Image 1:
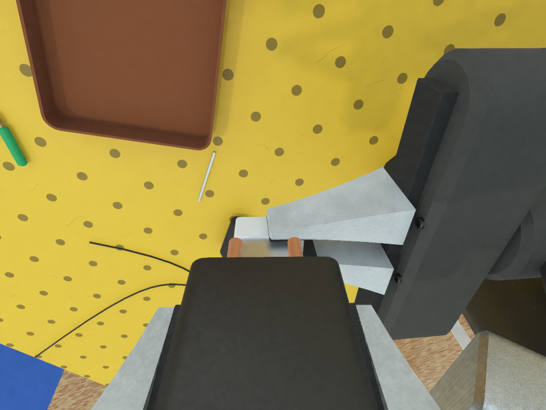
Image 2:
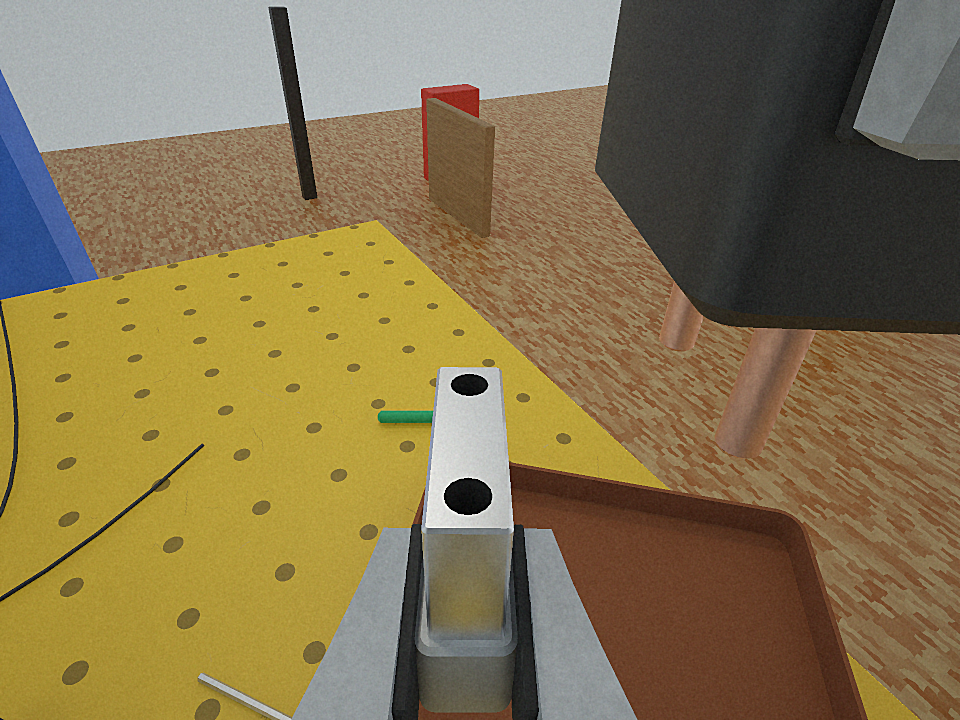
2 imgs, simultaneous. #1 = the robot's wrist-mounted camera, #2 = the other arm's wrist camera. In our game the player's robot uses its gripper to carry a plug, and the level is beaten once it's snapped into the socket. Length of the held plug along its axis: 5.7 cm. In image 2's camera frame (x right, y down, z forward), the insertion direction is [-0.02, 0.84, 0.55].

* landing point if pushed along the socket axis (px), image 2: [690, 426]
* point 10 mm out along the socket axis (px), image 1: [269, 302]
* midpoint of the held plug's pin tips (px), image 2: [702, 388]
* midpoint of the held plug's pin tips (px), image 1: [265, 241]
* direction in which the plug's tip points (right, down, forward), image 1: [-0.03, -0.58, 0.81]

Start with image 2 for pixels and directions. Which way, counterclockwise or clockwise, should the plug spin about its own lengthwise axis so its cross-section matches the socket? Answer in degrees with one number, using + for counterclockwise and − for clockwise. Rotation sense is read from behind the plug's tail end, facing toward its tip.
0

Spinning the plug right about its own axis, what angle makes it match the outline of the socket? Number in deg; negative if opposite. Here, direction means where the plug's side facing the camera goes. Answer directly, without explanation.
0
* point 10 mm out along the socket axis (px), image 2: [469, 360]
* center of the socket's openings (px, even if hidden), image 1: [269, 280]
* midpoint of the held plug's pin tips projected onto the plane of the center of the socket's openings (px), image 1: [265, 229]

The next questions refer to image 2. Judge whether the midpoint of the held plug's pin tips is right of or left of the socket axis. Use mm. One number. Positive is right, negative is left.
+25.0

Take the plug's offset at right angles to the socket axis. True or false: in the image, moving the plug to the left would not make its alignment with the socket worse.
True
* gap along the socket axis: 5.5 mm
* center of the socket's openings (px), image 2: [468, 433]

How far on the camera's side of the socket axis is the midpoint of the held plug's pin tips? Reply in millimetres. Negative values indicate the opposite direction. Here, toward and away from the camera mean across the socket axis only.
-8.6
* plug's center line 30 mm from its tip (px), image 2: [801, 96]

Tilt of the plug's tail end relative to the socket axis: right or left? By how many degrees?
right, 1°
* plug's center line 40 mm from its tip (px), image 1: [265, 364]

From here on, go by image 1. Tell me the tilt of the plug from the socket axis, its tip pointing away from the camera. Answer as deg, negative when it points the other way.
+1
